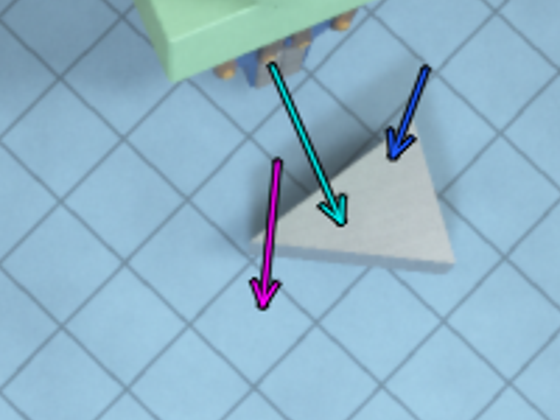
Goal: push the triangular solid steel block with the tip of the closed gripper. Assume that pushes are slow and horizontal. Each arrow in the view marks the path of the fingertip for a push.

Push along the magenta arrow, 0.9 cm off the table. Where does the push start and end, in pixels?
From (277, 161) to (262, 304)

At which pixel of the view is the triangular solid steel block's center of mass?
(369, 214)

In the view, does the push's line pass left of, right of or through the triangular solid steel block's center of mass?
Left of it

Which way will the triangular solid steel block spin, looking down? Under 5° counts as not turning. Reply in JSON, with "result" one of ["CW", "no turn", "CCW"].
{"result": "CCW"}
